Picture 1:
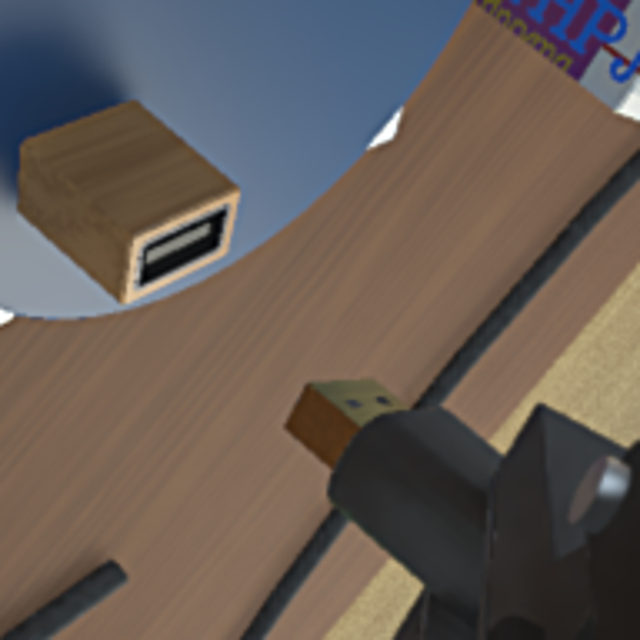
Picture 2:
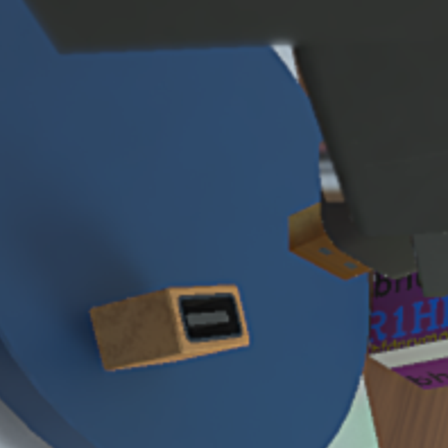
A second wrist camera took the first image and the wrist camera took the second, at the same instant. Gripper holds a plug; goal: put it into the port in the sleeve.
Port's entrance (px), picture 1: [182, 247]
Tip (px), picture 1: [328, 401]
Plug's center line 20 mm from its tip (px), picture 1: [466, 520]
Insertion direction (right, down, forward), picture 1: [-0.74, -0.64, 0.19]
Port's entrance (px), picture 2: [211, 317]
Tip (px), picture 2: [316, 249]
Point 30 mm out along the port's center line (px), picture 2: [360, 281]
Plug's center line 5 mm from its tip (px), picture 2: [342, 238]
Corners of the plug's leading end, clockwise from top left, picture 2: [287, 215], [344, 248], [344, 282], [286, 251]
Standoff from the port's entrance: 29 mm
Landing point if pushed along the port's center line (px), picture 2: [172, 288]
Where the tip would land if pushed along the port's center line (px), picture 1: [138, 235]

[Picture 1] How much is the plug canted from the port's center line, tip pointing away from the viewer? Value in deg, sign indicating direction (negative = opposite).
7

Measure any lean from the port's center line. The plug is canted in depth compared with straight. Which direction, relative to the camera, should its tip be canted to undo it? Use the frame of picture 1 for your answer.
Toward the camera

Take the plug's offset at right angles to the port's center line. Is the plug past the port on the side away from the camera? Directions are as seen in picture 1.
No

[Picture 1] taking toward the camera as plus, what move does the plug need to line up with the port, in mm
-9 mm

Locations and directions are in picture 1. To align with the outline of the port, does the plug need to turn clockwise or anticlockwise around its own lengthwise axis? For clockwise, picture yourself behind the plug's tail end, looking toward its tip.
Anticlockwise

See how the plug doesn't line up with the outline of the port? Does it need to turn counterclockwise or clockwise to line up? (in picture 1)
counterclockwise

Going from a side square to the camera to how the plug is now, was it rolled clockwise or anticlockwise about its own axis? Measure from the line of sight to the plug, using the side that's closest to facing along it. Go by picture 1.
Anticlockwise

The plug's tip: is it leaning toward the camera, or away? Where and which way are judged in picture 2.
away

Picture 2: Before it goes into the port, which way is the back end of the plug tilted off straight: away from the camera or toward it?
The back end is tilted 3° toward the camera.

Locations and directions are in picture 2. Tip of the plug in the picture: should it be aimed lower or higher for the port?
higher

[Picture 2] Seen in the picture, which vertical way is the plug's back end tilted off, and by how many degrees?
Up, 6°
